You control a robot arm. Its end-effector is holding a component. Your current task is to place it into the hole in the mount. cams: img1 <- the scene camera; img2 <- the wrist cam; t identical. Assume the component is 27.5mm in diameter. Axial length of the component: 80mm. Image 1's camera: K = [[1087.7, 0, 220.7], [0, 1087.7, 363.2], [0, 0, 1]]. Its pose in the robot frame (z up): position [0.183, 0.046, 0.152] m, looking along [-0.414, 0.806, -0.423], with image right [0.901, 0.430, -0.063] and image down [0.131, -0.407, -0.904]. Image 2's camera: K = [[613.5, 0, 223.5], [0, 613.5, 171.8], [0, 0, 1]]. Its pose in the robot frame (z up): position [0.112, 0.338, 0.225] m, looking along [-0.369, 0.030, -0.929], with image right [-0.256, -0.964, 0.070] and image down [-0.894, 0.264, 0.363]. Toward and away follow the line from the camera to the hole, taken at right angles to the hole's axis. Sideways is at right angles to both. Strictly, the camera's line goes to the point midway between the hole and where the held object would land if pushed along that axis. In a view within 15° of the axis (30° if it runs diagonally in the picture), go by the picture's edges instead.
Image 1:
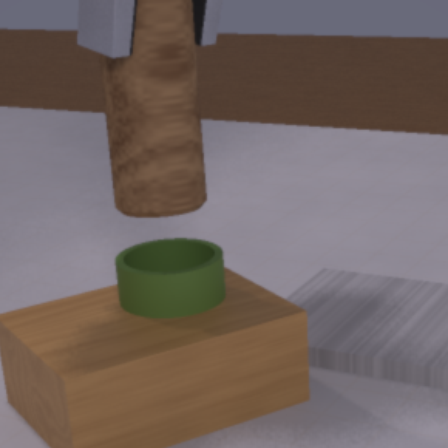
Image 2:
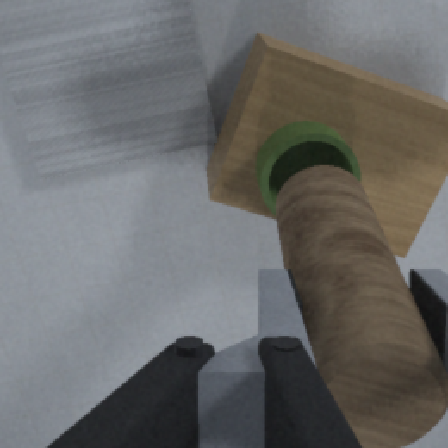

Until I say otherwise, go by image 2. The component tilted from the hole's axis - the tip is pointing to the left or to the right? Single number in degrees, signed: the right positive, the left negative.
5.5
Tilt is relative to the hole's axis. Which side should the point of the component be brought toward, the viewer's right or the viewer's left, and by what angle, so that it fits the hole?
The viewer's left, 5.5°
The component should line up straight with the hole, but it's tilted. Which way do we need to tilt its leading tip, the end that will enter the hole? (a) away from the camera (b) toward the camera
a
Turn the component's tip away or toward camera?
away
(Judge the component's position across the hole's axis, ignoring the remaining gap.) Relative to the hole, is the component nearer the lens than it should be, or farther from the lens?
Farther
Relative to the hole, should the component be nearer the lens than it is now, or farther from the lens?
Nearer
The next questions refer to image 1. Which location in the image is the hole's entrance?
(169, 255)
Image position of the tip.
(161, 209)
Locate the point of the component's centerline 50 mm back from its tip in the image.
(145, 35)
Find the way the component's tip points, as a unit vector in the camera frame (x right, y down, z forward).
[0.07, 0.94, 0.33]
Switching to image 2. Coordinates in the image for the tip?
(320, 203)
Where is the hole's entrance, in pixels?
(310, 181)
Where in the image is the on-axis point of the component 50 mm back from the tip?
(350, 307)
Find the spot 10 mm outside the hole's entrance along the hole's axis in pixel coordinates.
(317, 193)
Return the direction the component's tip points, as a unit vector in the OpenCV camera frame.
[0.00, -0.43, 0.90]
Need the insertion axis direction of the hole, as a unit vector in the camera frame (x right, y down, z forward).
[-0.07, -0.36, 0.93]
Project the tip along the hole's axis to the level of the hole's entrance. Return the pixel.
(310, 185)
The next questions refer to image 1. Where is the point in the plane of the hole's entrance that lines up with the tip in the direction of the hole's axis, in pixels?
(165, 254)
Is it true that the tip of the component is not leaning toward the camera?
No
